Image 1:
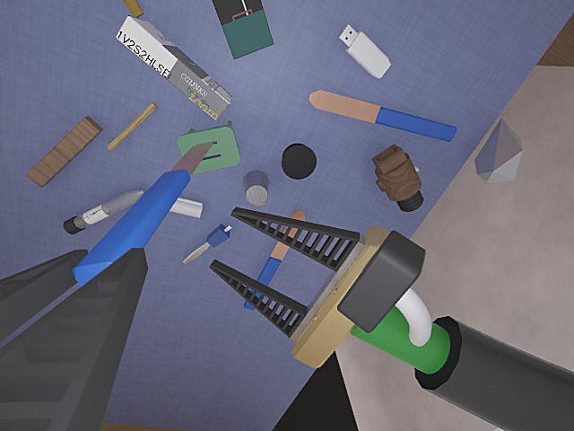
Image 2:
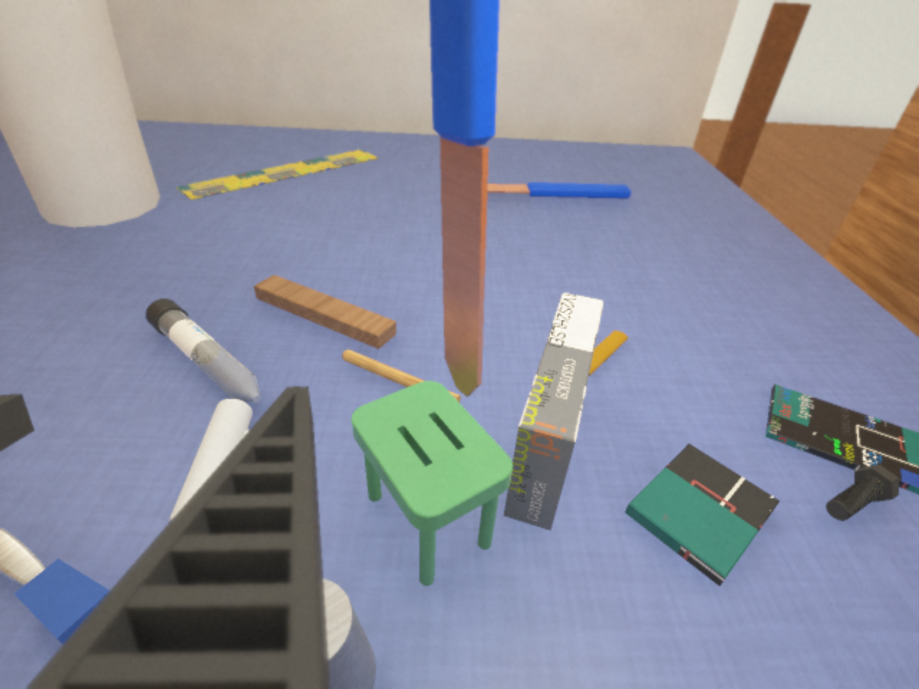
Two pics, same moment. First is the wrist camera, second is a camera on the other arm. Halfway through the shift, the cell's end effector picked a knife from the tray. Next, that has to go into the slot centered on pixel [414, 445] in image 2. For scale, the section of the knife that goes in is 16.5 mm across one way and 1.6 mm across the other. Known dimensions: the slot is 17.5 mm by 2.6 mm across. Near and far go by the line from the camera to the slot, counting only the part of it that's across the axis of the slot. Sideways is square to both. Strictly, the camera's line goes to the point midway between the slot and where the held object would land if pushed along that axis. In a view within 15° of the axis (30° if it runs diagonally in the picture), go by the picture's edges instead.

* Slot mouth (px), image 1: (211, 157)
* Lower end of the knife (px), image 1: (204, 143)
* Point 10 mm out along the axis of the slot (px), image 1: (209, 160)
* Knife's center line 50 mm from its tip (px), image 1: (187, 164)
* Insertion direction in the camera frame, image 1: [-0.11, -0.49, 0.87]
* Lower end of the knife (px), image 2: (462, 391)
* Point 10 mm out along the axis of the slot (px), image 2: (413, 422)
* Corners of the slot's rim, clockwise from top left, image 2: (396, 428), (403, 425), (433, 462), (425, 466)
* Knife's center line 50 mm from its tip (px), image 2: (462, 231)
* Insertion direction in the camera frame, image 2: [-0.05, 0.79, 0.61]
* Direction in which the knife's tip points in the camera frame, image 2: [0.00, 0.84, 0.55]
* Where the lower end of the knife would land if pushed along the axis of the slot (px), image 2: (460, 427)
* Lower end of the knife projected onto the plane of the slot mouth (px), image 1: (206, 138)

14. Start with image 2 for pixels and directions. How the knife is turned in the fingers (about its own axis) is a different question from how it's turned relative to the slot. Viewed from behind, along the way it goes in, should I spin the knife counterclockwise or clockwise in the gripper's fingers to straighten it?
clockwise

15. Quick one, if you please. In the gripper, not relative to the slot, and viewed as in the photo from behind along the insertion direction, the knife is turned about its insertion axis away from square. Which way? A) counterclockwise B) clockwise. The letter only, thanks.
A

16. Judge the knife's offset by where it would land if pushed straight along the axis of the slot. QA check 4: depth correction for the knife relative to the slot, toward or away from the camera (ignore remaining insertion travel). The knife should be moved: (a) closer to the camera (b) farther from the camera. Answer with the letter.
a

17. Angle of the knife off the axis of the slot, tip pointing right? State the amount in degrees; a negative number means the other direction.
3

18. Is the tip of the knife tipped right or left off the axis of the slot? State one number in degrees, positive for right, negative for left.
3

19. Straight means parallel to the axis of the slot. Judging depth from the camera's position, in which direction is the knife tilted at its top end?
Away from the camera's position

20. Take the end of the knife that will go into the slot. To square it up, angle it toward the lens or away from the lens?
Away from the lens

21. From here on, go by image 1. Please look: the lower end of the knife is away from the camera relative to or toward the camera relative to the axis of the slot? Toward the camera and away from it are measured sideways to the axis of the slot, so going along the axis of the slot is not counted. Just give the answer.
Toward

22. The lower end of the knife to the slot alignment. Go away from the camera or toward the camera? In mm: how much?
Away, 13.1 mm
